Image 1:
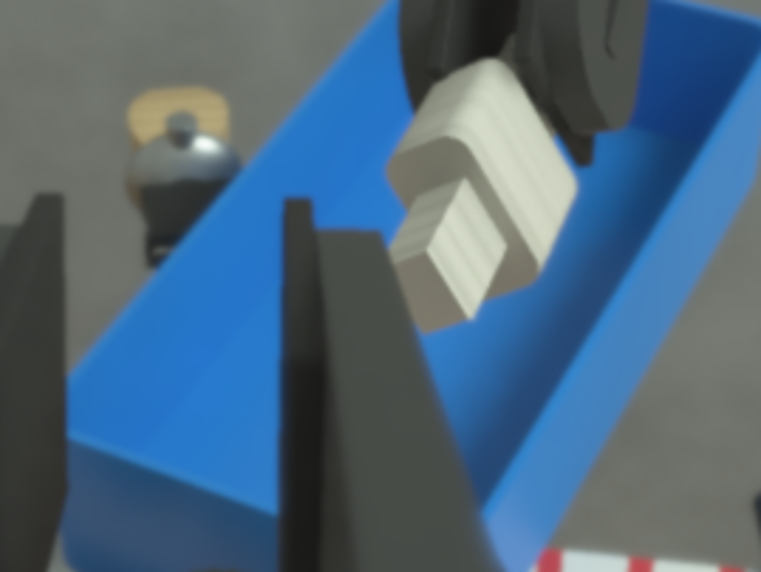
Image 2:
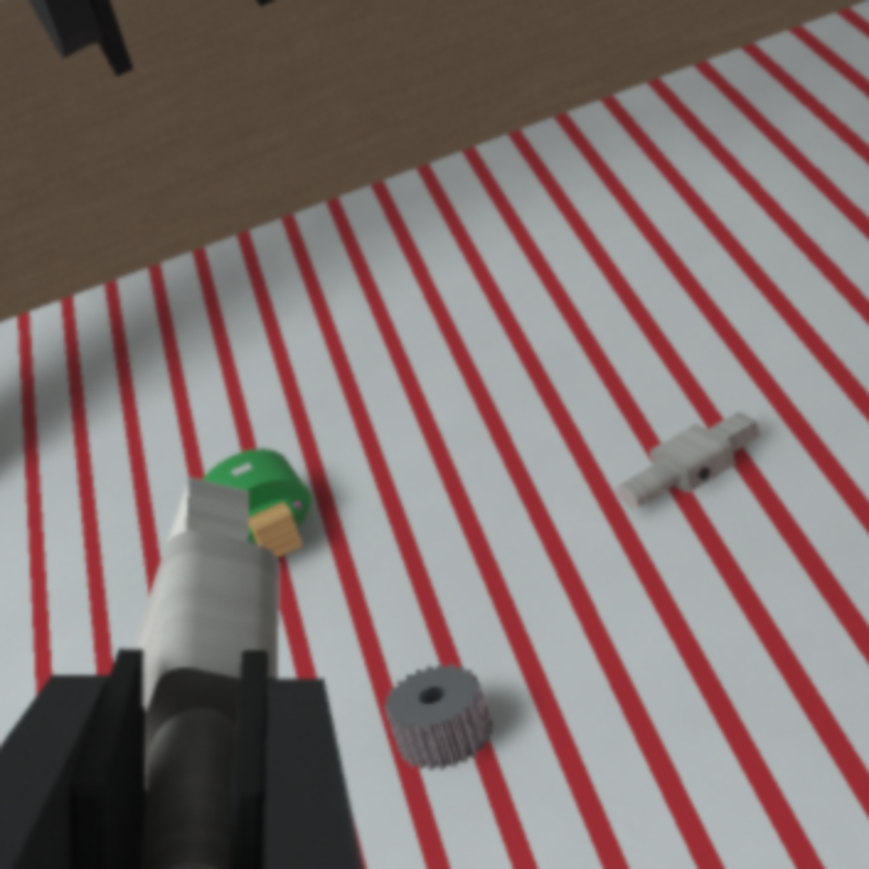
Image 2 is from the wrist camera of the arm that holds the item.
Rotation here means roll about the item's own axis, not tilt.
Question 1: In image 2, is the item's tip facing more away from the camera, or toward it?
away

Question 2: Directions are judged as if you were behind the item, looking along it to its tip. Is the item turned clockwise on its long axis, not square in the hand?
yes

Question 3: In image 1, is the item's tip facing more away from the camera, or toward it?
toward

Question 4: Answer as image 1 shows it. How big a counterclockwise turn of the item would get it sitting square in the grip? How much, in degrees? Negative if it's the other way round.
-16
